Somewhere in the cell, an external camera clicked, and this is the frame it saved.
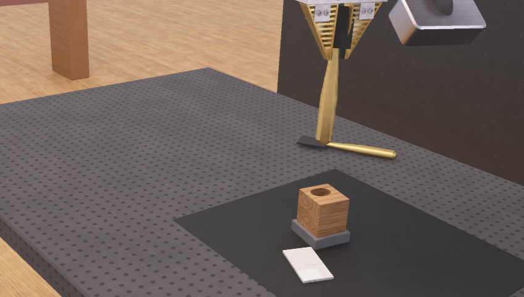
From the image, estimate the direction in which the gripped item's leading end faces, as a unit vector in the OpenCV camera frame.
[-0.09, 0.95, 0.29]
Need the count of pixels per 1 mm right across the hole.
1.0
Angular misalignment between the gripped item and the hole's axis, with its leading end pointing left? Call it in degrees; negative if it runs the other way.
1
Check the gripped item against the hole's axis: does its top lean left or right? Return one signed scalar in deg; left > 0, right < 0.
-1
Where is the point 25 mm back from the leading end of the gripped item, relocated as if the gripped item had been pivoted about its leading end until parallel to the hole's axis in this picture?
(325, 119)
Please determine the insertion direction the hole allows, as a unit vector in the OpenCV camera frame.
[-0.06, 0.92, 0.38]
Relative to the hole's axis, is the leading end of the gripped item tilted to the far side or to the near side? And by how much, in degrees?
5° to the near side
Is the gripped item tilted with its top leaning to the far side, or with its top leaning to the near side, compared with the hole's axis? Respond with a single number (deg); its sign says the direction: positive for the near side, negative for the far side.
-5
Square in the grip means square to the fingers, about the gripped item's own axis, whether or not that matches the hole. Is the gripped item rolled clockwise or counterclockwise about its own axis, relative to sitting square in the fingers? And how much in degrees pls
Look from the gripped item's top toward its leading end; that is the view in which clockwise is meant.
Hard to tell from this view: somewhere between 39° clockwise and 11° clockwise. A closer look or another angle would help.
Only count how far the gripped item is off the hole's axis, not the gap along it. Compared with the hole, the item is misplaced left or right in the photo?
Left
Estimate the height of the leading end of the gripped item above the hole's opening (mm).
54.9
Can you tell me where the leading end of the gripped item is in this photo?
(323, 143)
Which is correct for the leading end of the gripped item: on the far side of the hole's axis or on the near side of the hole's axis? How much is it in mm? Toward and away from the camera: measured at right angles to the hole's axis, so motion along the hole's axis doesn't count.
Can't tell exactly from this view: probably between 4.0 mm to the near side and 7.0 mm to the far side. I'd look again from closer, or from another side.
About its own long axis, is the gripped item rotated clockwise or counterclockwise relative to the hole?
clockwise
